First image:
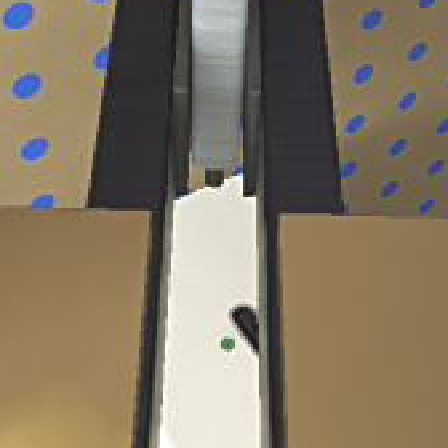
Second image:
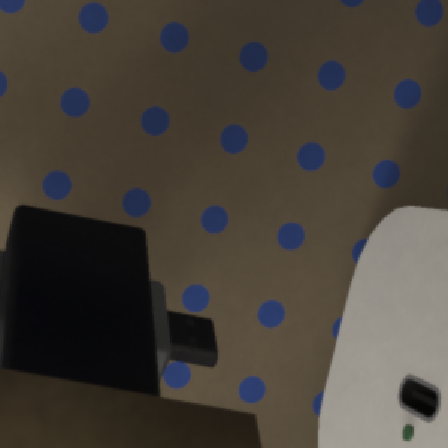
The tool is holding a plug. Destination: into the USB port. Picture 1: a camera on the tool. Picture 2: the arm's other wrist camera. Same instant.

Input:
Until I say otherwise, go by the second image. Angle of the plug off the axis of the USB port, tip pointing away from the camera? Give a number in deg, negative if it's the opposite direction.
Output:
+0.2

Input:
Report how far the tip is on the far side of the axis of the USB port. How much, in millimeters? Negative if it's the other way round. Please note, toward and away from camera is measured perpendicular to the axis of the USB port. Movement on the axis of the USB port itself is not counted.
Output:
+11.7

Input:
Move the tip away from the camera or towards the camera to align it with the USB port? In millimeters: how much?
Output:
11.7 mm towards

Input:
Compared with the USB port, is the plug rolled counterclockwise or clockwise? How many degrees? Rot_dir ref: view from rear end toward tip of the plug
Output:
32.0 degrees clockwise
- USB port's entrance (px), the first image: [254, 331]
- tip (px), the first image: [214, 166]
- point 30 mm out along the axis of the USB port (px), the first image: [264, 187]
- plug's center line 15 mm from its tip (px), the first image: [217, 83]
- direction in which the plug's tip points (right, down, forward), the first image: [-0.01, 0.76, 0.65]
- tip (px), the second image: [212, 343]
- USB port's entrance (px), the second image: [418, 397]
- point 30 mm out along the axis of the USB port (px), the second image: [179, 353]
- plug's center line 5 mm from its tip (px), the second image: [175, 335]
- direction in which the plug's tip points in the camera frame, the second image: [0.97, 0.19, 0.13]
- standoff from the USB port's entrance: 22.7 mm
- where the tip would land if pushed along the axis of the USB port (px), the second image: [377, 374]
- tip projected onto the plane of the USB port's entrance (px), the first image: [212, 271]

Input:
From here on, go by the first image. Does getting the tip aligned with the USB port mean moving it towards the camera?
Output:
yes

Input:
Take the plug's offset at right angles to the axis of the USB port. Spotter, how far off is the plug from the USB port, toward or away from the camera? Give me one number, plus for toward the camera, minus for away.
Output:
-10.0 mm
